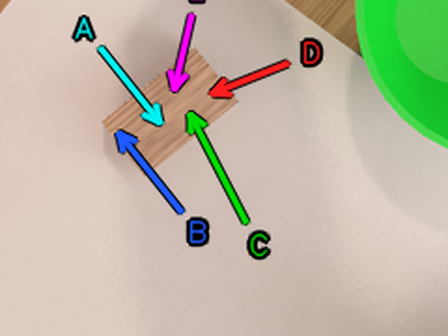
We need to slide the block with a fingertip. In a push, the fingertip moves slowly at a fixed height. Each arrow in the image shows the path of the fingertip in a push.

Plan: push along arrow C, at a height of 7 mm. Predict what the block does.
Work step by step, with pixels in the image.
The push goes from (245, 221) to (190, 114).
In the image, it goes mostly up.
The center of mass is at (169, 110).
The push's line passes right of the center of mass.
Pushing up, right of the center of mass, turns it counterclockwise.
Answer: It slides, and turns counterclockwise by about 20° (seen from above).
